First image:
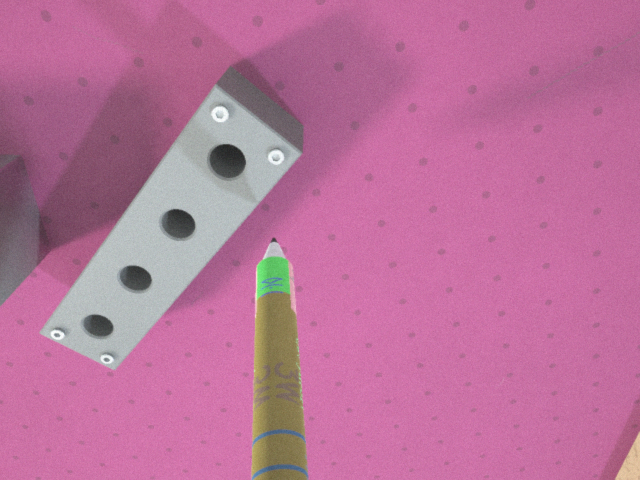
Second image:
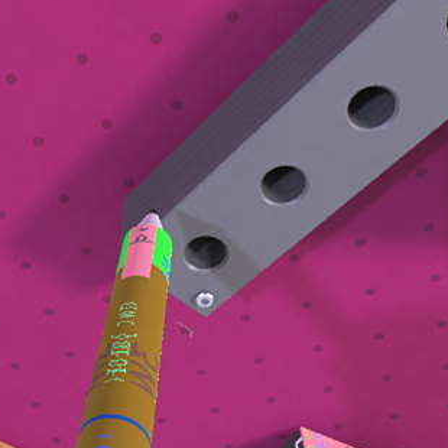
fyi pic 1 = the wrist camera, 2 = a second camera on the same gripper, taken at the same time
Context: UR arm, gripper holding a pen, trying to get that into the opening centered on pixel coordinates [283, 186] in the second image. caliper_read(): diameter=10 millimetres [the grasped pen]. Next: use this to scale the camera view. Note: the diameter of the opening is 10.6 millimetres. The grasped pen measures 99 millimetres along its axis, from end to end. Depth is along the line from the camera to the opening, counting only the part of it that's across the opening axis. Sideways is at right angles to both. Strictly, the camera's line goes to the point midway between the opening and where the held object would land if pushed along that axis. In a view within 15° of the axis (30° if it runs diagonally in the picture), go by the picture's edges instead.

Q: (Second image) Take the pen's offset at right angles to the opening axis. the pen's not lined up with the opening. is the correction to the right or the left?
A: to the right

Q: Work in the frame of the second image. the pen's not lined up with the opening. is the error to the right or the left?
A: to the left

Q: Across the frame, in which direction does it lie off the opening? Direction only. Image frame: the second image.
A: left

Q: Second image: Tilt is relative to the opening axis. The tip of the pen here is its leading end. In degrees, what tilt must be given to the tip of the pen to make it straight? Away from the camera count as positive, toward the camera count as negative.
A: -7°

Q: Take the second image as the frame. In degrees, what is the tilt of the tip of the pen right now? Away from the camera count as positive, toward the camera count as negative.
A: +7°

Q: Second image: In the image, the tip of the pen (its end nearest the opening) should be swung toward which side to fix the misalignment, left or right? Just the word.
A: left
